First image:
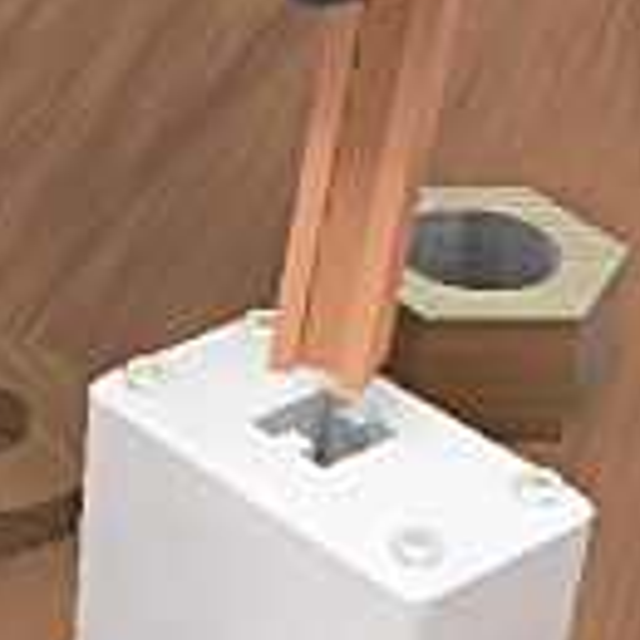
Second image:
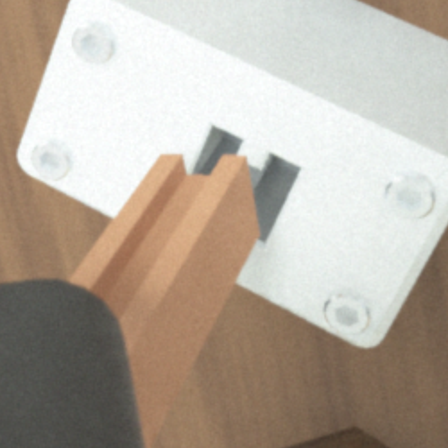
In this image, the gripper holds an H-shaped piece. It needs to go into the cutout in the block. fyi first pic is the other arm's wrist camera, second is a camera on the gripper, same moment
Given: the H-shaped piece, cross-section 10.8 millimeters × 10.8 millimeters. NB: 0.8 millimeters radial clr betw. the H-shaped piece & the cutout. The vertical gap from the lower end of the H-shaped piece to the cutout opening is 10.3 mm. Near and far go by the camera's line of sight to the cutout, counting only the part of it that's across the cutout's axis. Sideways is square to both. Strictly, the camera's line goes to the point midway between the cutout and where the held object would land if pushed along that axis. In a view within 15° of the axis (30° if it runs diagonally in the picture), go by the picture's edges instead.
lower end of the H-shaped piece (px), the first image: [326, 362]
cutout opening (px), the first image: [324, 425]
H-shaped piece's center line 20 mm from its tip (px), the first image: [360, 192]
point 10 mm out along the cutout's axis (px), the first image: [333, 348]
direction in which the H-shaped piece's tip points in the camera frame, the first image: [-0.12, 0.81, 0.57]
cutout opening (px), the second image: [238, 186]
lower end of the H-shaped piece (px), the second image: [210, 193]
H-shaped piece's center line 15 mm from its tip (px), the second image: [167, 262]
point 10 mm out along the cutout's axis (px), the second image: [217, 221]
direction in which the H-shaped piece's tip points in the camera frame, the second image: [0.44, -0.39, 0.81]
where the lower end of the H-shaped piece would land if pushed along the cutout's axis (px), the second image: [232, 158]
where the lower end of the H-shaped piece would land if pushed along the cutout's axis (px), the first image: [316, 442]
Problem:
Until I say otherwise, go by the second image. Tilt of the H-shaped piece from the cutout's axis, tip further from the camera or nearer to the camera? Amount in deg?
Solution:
5.5° nearer
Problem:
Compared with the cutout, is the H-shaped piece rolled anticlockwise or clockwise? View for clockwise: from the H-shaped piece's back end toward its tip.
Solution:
anticlockwise
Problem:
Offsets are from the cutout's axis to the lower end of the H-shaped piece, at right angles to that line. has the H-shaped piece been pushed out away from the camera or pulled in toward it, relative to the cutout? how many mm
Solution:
pulled in toward the camera, 3.0 mm
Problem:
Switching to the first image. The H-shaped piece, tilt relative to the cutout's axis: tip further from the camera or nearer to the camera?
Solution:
nearer
